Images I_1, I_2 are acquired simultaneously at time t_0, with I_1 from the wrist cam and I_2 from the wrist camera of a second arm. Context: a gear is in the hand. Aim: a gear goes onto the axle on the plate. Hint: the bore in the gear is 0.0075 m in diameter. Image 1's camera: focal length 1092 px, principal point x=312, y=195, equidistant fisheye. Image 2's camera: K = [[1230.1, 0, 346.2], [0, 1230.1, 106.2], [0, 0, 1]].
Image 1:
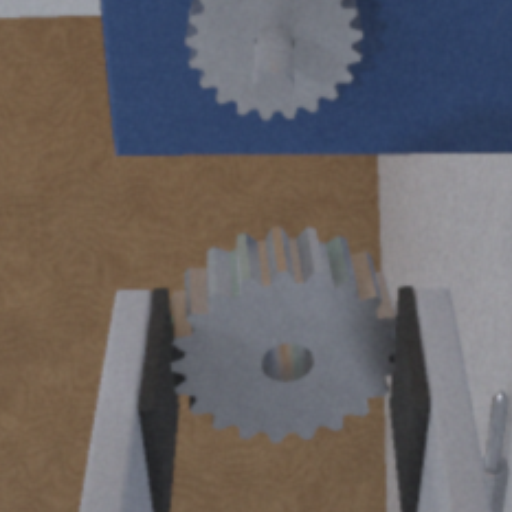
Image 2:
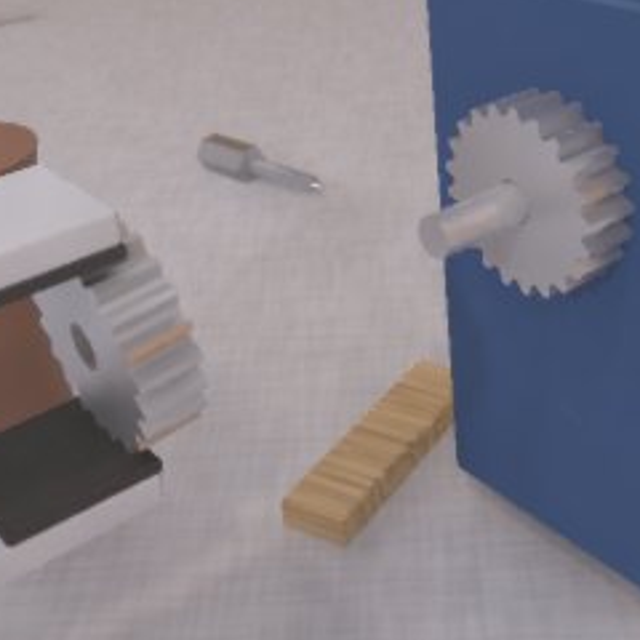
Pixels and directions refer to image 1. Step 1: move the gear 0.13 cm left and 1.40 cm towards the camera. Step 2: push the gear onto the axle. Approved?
Not yet. Swing the gear's tail end 5° left, pivoting on its leading end. Then make that move, and push it straight on.
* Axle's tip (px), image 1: x=273, y=89
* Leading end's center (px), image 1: x=281, y=316
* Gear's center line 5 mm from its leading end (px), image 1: x=284, y=339
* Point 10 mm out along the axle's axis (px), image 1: x=273, y=119
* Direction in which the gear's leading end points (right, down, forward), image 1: [-0.11, -0.57, 0.82]
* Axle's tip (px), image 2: x=432, y=238
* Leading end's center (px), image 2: x=144, y=315
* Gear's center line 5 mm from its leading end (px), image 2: x=114, y=331
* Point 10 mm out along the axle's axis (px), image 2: x=382, y=260
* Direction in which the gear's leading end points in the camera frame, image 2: [0.78, -0.36, 0.51]
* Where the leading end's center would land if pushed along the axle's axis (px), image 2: x=376, y=218
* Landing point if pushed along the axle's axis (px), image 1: x=280, y=158

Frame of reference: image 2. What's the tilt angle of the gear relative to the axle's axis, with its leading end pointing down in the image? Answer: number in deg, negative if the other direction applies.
-4

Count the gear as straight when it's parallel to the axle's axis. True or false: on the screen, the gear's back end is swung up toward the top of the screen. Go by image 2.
False

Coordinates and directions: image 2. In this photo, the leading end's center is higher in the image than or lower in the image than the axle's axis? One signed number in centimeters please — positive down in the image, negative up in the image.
-0.65

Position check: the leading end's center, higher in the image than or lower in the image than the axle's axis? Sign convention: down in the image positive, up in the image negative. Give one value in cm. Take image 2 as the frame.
-0.65
